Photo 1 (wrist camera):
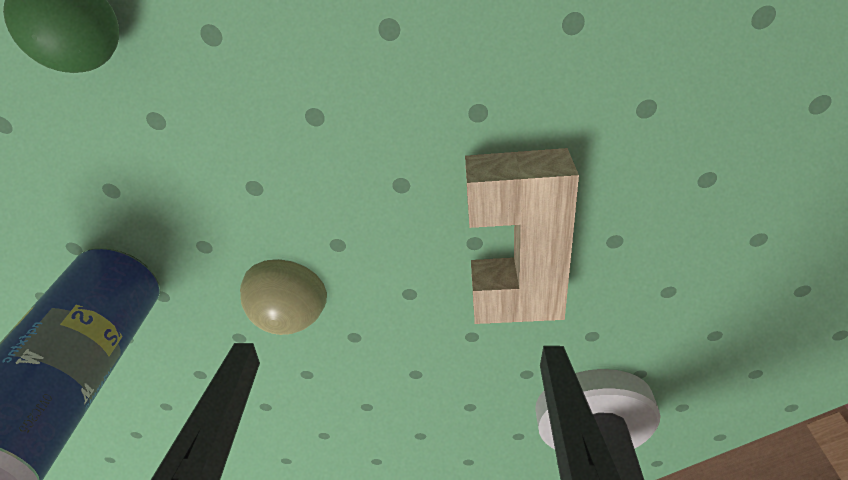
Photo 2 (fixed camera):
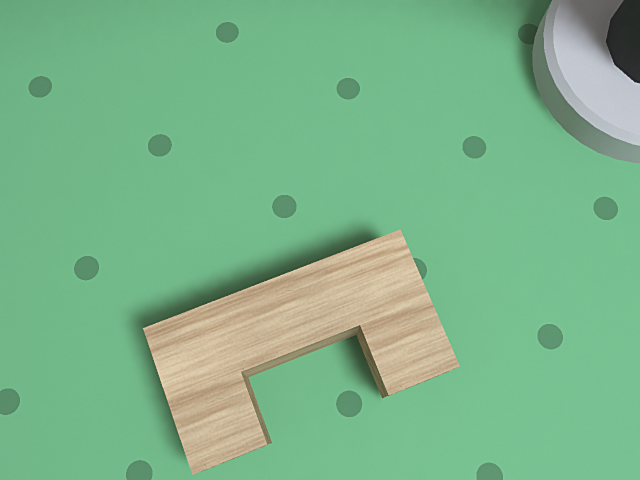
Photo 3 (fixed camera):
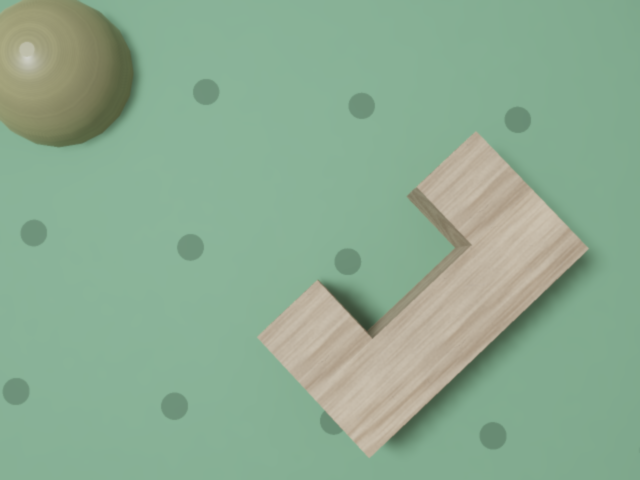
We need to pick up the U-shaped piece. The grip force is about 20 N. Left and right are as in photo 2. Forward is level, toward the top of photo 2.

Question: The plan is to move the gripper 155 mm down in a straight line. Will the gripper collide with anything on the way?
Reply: No.
